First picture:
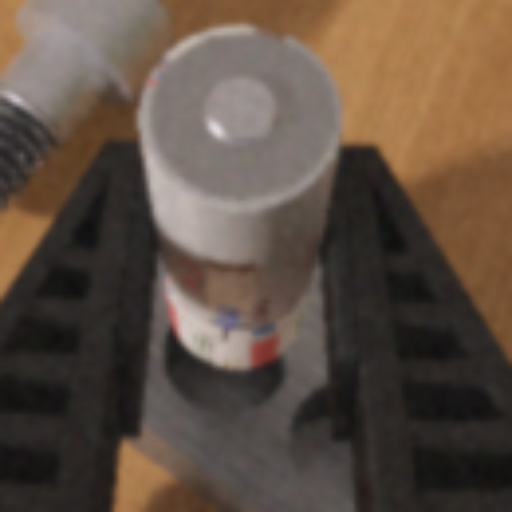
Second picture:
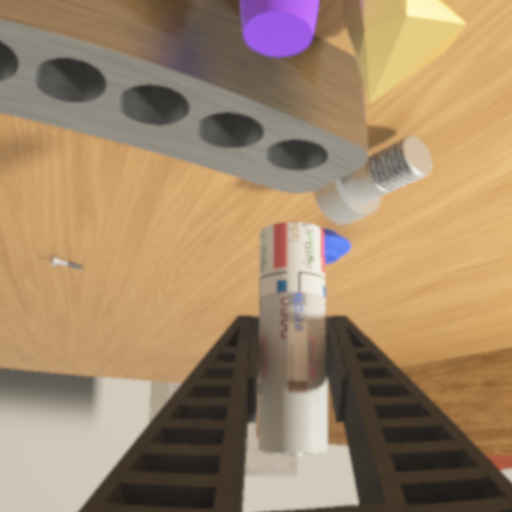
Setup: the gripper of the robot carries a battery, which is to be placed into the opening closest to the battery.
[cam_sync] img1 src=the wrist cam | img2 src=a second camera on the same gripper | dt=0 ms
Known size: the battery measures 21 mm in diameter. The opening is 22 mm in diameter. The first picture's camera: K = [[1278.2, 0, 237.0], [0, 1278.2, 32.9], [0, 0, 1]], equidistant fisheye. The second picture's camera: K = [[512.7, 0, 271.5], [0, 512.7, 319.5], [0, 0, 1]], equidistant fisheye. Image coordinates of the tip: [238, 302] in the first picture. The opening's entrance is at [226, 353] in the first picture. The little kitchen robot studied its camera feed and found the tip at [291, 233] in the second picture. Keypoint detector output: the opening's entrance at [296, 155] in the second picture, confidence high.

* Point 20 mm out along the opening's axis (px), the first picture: [229, 324]
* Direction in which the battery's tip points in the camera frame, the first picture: [0.00, 0.47, 0.88]
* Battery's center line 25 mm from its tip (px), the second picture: [292, 307]
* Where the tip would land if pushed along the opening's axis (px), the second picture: [292, 157]
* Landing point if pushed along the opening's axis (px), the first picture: [233, 346]
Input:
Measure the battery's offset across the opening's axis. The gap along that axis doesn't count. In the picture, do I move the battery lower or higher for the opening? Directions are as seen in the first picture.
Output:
Move it lower in the picture.
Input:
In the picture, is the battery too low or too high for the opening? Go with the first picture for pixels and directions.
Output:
It's too high in the picture.
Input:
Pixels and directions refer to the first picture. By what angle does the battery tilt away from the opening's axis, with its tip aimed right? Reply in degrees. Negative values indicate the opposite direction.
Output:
2
